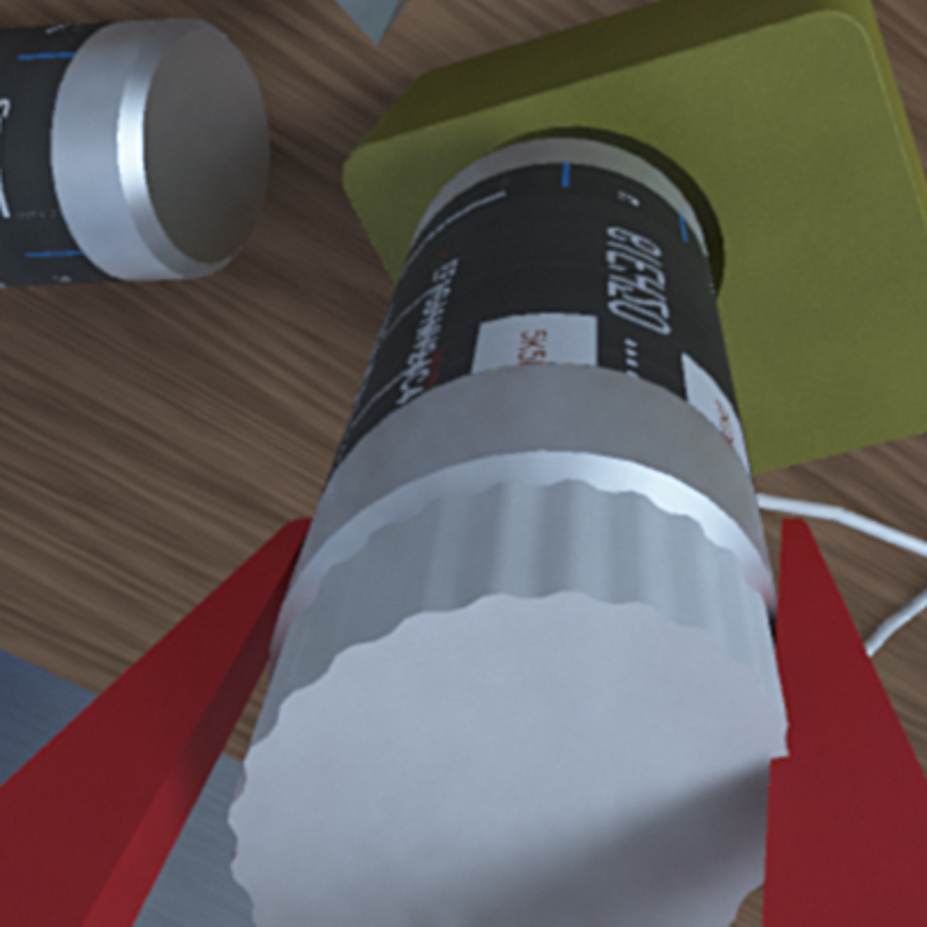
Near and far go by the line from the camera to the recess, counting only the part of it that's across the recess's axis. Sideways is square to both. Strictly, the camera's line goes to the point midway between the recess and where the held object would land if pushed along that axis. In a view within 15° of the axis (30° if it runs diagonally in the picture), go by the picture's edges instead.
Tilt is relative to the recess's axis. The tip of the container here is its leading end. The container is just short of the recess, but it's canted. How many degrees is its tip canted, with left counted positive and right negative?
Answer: +8°

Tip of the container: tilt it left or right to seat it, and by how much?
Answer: Right by 8°

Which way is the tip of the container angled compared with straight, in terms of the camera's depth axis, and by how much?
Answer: Away from the camera, 9°

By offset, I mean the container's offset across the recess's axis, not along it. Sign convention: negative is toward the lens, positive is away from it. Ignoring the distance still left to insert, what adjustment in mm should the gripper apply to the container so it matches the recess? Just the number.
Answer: 5

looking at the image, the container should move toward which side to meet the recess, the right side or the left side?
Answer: the right side
